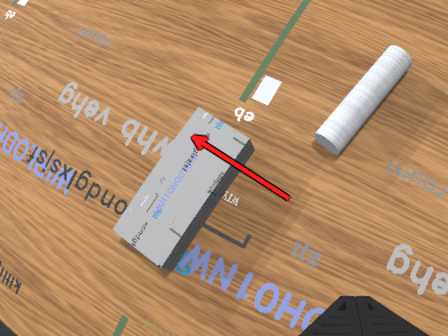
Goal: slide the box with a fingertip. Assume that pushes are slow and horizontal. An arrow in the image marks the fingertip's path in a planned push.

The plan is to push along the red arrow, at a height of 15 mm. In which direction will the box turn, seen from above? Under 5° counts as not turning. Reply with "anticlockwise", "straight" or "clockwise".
anticlockwise
